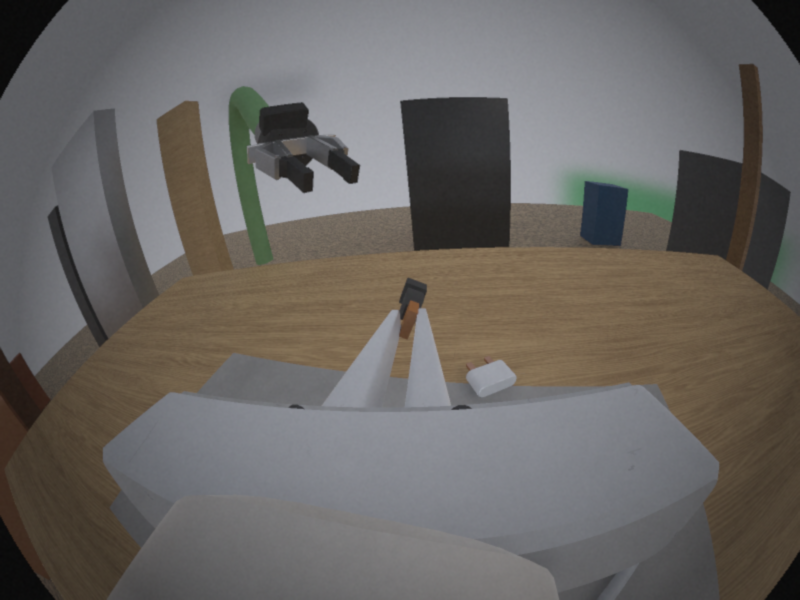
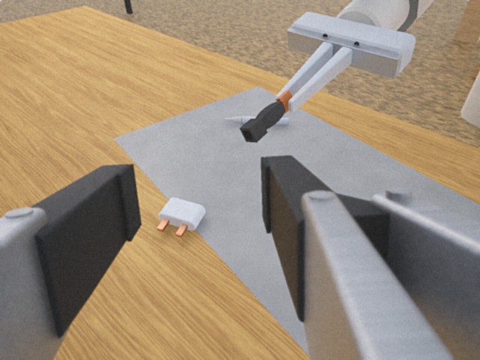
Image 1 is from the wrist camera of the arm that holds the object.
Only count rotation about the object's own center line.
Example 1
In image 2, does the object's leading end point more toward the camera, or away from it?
toward
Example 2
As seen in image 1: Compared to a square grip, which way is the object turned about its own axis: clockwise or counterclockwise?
clockwise
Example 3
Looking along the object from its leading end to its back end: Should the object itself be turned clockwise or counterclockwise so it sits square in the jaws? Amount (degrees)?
24.5° clockwise
